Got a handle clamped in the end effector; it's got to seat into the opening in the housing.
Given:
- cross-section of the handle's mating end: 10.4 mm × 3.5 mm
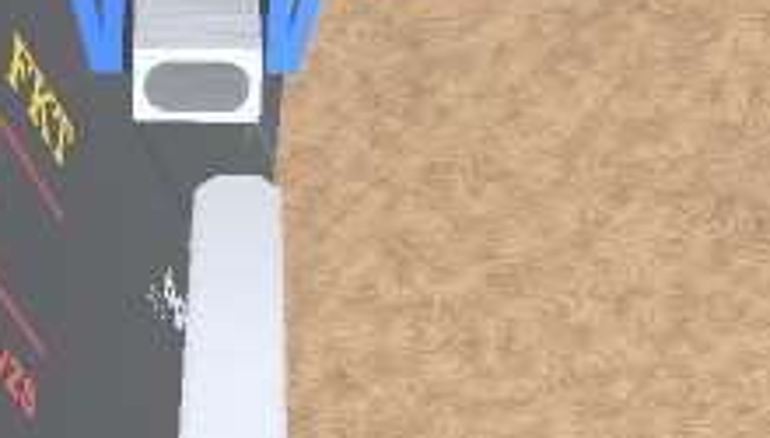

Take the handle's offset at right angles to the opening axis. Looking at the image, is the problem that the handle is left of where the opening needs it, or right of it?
It's right of it.

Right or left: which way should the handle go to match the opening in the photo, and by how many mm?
Left, 4.7 mm

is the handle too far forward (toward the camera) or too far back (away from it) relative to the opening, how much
too far back, 4.1 mm

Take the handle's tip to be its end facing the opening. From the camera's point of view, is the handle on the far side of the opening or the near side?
The far side

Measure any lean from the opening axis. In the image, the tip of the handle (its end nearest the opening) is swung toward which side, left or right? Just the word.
right
